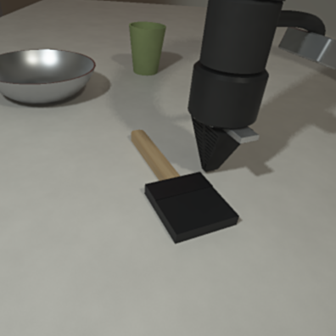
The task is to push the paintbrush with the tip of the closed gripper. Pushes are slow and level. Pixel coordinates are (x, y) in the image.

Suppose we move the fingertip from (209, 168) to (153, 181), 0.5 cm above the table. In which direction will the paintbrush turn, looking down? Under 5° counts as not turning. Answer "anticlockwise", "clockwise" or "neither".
anticlockwise
